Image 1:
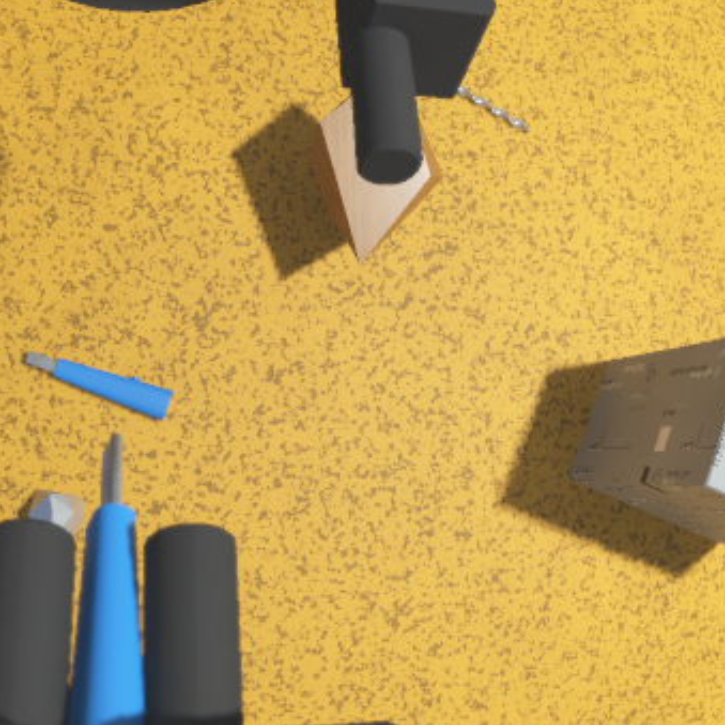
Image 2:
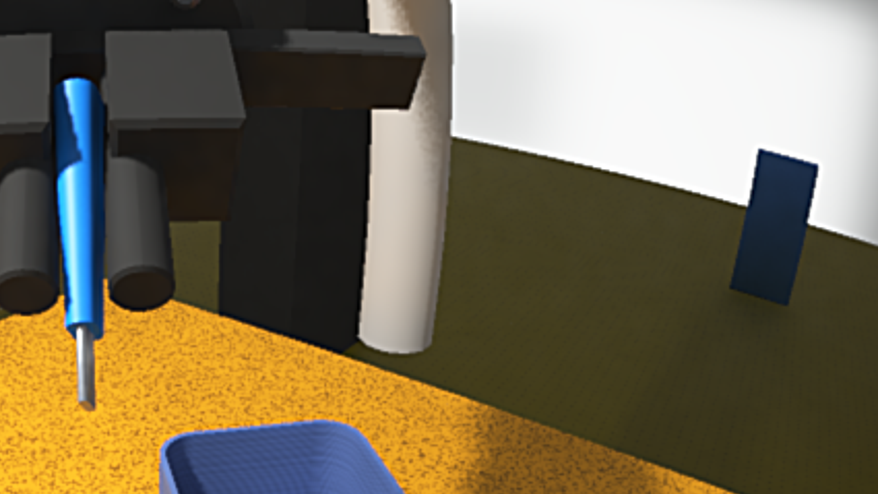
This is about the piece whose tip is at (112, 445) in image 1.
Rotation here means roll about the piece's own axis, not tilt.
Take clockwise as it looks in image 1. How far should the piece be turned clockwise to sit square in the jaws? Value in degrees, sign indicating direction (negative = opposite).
-16
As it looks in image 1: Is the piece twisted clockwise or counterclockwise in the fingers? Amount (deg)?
16° clockwise
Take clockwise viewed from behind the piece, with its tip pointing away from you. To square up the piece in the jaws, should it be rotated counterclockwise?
Yes
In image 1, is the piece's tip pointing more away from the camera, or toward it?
Away
